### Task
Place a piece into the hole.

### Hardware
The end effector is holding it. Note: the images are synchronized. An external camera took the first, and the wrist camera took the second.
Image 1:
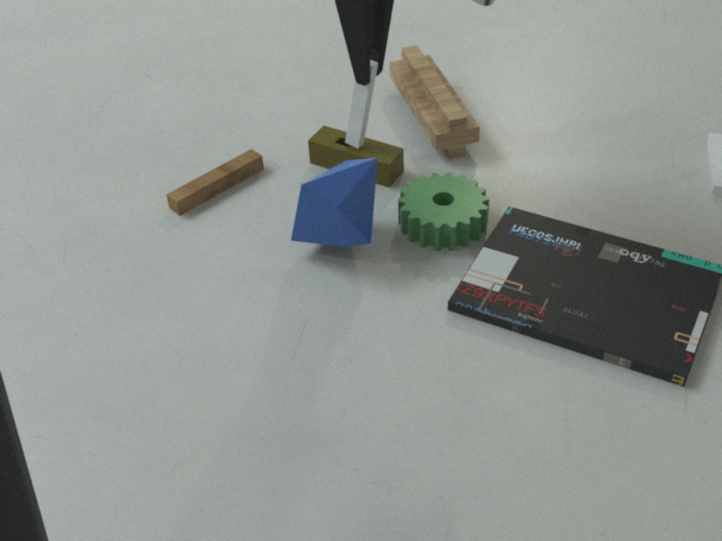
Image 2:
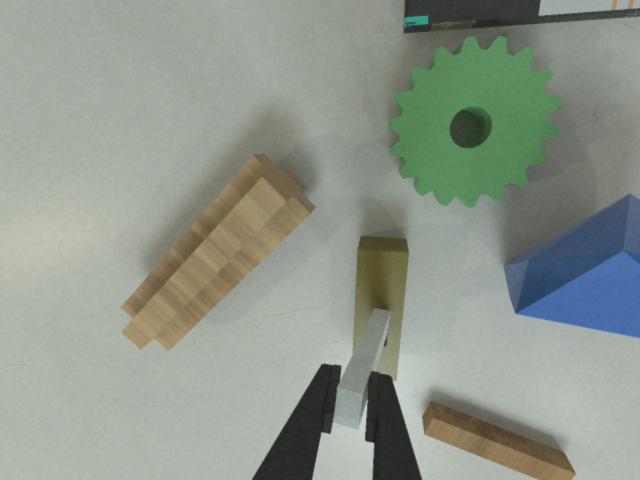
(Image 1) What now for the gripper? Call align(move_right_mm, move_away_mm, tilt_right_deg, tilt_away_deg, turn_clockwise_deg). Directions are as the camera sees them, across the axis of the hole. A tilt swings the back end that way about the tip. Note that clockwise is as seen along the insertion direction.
align(-6.0, 4.0, -11, -2, -3)
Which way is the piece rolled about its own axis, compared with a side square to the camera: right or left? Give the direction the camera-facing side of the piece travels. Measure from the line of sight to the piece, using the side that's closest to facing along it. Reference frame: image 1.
Left
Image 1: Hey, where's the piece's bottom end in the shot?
[354, 143]
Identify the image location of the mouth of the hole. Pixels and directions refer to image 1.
[344, 142]
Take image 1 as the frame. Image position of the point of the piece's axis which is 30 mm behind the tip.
[361, 101]
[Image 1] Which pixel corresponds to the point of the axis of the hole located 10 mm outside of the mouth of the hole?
[343, 128]
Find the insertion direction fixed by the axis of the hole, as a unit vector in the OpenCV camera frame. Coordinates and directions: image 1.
[0.04, 0.74, 0.67]
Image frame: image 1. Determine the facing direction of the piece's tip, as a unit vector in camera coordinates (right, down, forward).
[-0.15, 0.76, 0.63]
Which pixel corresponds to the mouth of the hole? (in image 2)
[378, 335]
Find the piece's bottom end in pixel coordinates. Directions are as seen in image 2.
[380, 321]
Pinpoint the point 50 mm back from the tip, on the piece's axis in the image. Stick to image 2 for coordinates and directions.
[353, 393]
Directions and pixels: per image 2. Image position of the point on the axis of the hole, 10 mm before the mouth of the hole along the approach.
[378, 349]
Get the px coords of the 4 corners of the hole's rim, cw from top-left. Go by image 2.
[371, 323], [388, 325], [386, 346], [369, 344]
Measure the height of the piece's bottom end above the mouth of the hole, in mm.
1.2 mm
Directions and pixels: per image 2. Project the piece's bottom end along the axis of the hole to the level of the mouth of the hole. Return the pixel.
[380, 319]
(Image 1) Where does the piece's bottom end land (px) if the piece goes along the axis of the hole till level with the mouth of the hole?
[354, 145]
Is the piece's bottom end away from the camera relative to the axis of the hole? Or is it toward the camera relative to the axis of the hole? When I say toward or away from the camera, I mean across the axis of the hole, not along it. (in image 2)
Toward
